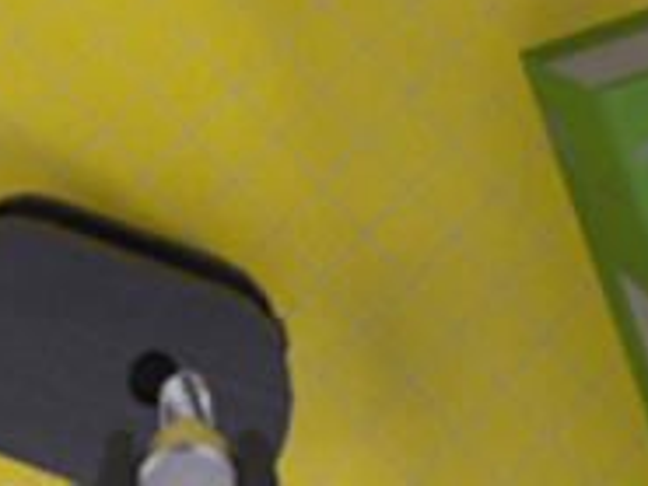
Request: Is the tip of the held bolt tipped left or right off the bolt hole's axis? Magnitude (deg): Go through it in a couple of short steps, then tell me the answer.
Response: Tip at (185, 397)
10 mm back along its center line: (186, 439)
If it were straight, that would be at (186, 439)
The difference has a component of 0.0 px right
At about 10.6 px/mm, that's 0.0 / 10.6 = 0.0 mm
Its back end leans asin(0.0 / 10) = 0° that way
So: 0 degrees

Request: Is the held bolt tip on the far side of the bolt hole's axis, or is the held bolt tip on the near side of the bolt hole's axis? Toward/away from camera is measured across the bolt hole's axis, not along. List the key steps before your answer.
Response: Tip at (185, 397), bolt hole at (153, 378)
Gap along the axis ≈ 26.4 mm
Pushed straight in, it lands at (184, 311)
Its miss has a component of 67.3 px to the near side
Scale that way ≈ 8.94 px/mm
Offset = 67.3 / 8.94 = 7.5 mm
So: near side

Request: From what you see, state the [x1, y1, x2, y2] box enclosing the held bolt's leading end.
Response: [162, 371, 208, 423]

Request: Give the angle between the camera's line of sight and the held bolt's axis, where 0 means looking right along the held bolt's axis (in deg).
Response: 20
